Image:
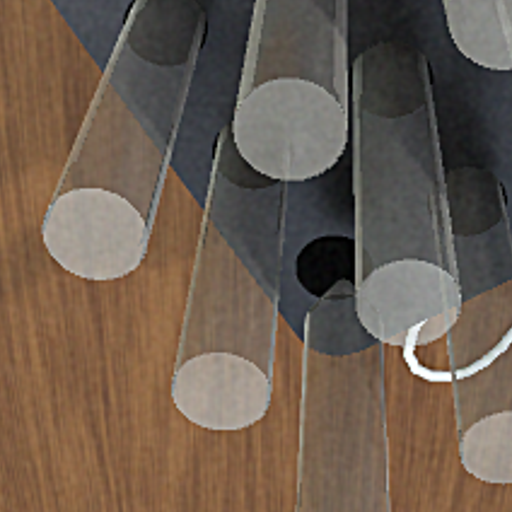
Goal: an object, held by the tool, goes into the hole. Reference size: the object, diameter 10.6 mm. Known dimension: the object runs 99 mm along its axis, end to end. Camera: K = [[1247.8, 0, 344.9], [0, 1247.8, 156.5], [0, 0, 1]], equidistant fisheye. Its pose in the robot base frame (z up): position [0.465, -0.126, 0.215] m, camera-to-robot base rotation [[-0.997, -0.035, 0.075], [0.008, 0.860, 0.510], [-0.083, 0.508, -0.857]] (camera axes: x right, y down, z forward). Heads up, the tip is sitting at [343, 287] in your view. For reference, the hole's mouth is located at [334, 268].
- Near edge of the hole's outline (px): [334, 235]
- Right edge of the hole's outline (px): [372, 268]
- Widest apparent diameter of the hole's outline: 78 px
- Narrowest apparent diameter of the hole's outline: 65 px
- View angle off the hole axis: 33°
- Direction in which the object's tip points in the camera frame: [0.00, -0.47, 0.88]
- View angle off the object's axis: 34°
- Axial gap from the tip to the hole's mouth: 9.2 mm
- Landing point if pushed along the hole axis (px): [343, 252]
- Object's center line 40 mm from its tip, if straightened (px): [343, 475]
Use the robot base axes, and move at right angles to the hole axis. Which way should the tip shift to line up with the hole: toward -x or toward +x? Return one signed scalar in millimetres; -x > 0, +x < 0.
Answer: -1.4
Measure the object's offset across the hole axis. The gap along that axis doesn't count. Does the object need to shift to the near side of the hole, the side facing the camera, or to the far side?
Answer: far
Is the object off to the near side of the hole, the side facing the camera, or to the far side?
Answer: near
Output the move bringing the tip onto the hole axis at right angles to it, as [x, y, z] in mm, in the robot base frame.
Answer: [1.4, 2.8, 0.3]
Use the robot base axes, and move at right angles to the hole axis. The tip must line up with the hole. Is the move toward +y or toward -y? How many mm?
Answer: +y, 2.8 mm
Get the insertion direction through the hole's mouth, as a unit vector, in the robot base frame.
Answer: [0.08, 0.05, -1.00]
